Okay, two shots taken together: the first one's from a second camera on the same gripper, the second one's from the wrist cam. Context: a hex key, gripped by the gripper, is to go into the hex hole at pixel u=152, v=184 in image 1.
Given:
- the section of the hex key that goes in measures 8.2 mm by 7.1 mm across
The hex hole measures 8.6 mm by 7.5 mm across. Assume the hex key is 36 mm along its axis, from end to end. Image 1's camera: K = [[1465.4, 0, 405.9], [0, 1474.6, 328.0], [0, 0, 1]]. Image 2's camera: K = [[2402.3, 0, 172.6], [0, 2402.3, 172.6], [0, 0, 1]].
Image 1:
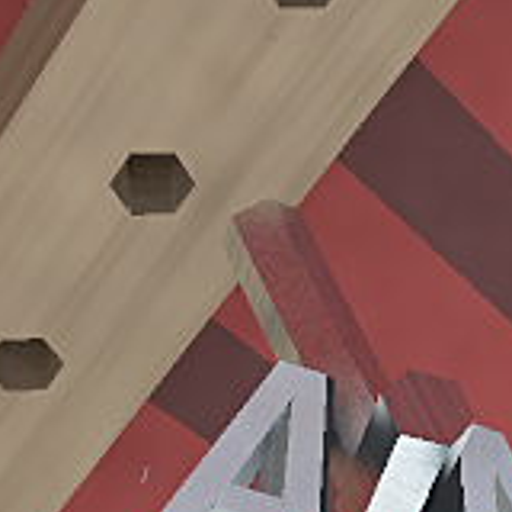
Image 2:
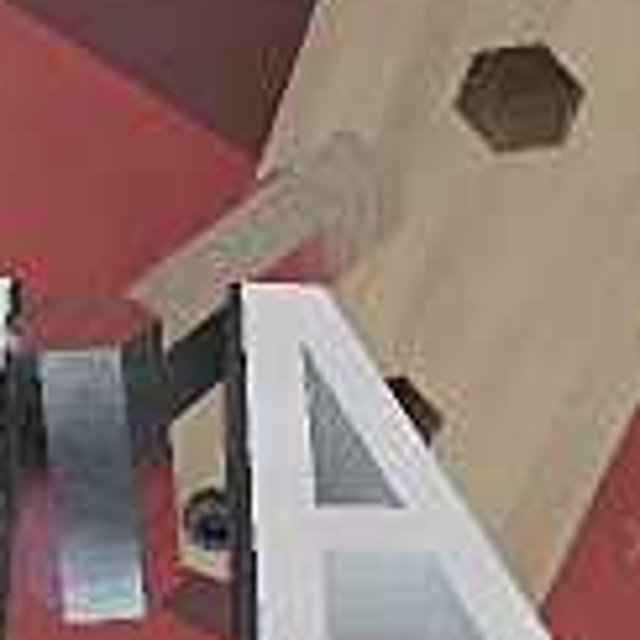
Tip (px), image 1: [259, 224]
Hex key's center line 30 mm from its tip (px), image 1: [381, 468]
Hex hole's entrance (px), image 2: [518, 99]
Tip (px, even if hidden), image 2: [354, 185]
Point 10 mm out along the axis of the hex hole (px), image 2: [505, 173]
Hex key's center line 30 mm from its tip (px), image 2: [109, 377]
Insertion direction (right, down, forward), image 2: [0.20, -0.48, 0.86]
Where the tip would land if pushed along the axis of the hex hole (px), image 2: [370, 128]
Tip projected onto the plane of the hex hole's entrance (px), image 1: [251, 178]
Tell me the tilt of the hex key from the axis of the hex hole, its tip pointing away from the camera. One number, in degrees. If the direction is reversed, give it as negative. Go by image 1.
-12
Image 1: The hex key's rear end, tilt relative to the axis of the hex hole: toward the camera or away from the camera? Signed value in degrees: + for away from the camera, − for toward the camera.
+12
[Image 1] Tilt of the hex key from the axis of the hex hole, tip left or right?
Left
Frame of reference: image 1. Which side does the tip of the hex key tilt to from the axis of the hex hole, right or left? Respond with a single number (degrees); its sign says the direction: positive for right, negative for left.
-14
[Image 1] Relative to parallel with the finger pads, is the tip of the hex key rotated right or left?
Left
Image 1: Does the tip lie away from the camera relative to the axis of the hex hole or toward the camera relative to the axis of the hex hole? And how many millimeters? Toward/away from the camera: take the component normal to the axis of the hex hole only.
Away, 0.6 mm
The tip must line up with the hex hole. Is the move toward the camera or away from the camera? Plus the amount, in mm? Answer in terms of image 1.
Toward, 0.6 mm
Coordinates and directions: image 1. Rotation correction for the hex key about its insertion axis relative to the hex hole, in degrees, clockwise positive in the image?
+23
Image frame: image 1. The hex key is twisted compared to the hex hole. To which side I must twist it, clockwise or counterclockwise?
Clockwise
